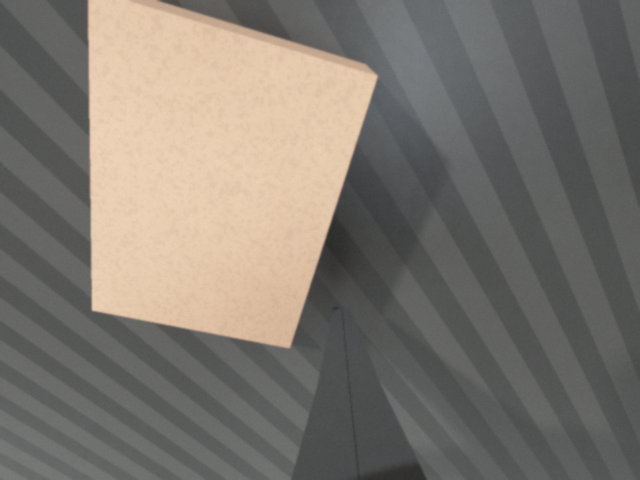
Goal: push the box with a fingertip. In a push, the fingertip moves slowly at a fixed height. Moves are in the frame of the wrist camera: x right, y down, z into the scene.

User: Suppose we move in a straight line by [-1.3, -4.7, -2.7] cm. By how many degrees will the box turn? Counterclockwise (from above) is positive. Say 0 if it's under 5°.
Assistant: 16

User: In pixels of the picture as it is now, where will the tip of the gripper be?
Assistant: [303, 184]

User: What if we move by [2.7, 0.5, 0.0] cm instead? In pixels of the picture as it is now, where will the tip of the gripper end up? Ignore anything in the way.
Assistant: [413, 334]

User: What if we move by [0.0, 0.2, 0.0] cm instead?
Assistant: [340, 325]

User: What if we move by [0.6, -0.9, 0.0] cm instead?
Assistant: [357, 296]
